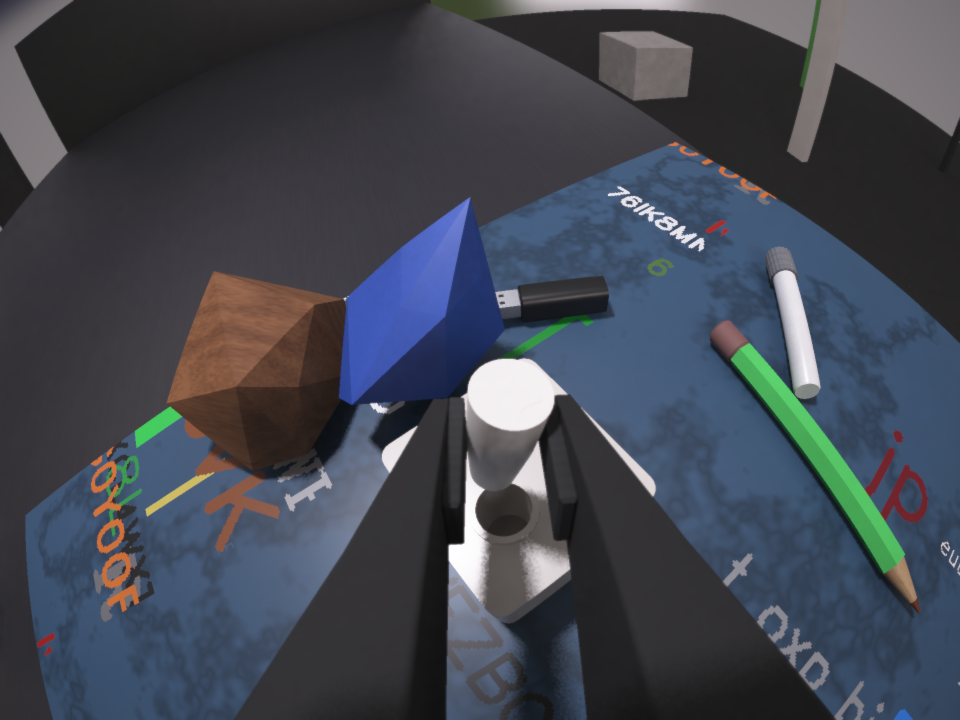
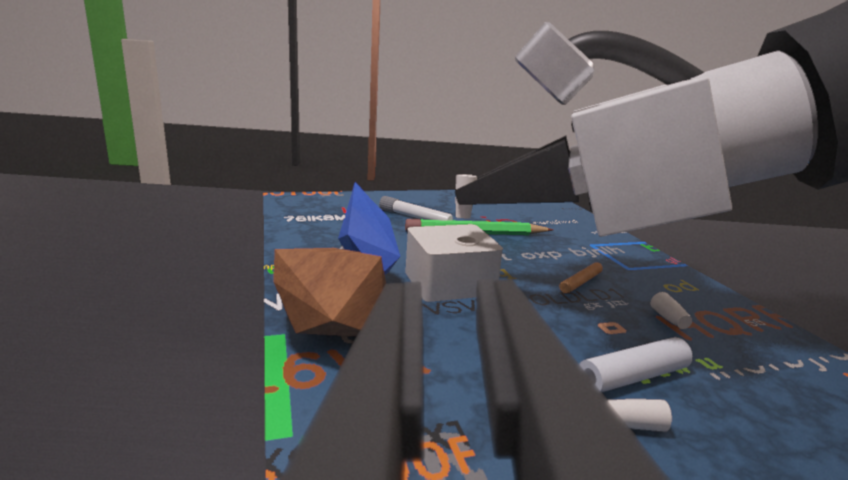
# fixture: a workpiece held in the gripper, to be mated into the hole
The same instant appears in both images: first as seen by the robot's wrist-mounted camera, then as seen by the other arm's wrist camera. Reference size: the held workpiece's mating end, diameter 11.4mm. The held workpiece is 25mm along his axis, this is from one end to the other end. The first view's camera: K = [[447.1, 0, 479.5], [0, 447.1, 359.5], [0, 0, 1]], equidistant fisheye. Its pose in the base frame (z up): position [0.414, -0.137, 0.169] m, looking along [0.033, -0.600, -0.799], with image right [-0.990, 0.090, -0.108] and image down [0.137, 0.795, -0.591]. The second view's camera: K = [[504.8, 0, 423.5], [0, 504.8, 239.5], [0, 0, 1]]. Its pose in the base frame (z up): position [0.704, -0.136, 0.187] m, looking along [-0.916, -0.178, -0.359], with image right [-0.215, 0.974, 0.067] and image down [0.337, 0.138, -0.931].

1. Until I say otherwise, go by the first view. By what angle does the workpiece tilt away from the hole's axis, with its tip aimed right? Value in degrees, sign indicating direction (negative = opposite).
-11

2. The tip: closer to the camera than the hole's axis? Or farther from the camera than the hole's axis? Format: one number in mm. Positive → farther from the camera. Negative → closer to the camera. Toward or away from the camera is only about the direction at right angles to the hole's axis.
3.4

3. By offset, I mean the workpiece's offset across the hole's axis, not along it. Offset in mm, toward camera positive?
-3.4 mm

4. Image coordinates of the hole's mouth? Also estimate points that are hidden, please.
[503, 508]

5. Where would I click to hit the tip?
[492, 469]

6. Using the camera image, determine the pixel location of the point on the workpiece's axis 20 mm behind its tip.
[507, 411]

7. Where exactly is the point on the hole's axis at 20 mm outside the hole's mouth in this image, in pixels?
[496, 474]

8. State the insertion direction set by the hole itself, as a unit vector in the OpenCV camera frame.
[0.11, 0.59, 0.80]

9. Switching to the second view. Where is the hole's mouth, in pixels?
[466, 239]

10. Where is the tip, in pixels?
[463, 217]

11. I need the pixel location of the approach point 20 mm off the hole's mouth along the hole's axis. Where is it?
[469, 208]

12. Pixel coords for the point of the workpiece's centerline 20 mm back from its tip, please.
[466, 183]

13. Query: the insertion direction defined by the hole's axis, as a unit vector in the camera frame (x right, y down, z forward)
[-0.07, 0.93, 0.36]

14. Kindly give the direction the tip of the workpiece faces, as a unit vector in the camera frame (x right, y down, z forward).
[-0.08, 0.98, 0.17]

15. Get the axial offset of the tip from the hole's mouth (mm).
14.3 mm

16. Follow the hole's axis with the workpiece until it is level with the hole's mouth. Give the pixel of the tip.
[461, 239]

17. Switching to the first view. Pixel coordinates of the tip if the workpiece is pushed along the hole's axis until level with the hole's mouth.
[498, 494]

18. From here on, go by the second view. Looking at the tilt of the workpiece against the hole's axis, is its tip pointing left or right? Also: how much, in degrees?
right, 1°

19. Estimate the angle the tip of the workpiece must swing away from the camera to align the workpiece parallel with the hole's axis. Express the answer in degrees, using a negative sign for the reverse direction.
11

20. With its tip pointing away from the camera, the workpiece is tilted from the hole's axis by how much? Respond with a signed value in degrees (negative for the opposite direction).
-11

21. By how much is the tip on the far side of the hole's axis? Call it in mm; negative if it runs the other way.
-0.4
